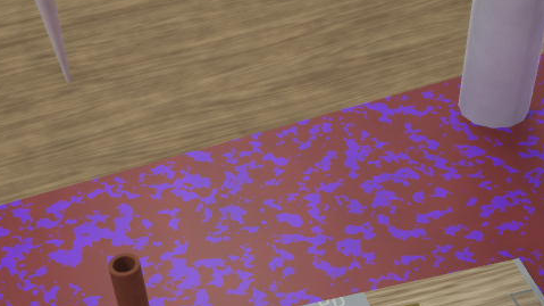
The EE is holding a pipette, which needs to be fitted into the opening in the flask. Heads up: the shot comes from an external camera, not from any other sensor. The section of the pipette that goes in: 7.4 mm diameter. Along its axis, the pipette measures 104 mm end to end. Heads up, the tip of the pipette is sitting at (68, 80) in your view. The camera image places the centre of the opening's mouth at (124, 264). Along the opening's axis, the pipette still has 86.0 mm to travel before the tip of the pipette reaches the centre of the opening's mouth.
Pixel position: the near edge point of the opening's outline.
(125, 272)

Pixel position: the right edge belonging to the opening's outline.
(135, 261)

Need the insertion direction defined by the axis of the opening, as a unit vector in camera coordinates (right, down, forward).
[0.05, 0.68, 0.73]

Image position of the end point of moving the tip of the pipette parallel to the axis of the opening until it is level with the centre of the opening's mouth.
(116, 272)

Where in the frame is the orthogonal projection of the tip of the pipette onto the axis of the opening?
(78, 72)

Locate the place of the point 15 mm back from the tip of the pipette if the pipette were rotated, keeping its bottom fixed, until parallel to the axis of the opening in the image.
(58, 37)

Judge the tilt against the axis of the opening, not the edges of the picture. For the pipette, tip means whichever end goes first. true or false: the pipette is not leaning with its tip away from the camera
false

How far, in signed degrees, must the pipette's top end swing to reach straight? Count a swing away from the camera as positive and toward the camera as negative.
+2°

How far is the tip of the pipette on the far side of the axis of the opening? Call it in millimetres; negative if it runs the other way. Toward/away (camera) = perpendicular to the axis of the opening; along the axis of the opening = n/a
-3.6

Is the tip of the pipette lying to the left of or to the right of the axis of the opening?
left
